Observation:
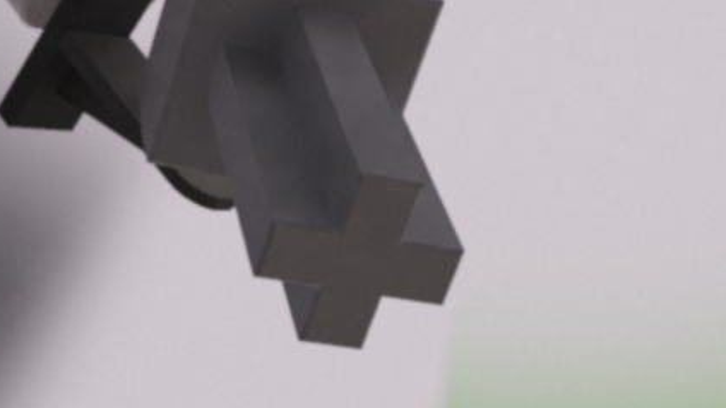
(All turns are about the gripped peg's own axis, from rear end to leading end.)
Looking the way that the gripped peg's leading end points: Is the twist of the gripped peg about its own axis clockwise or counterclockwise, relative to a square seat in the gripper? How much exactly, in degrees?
Clockwise, 13°
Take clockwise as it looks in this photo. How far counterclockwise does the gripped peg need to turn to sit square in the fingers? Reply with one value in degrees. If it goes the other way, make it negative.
-13
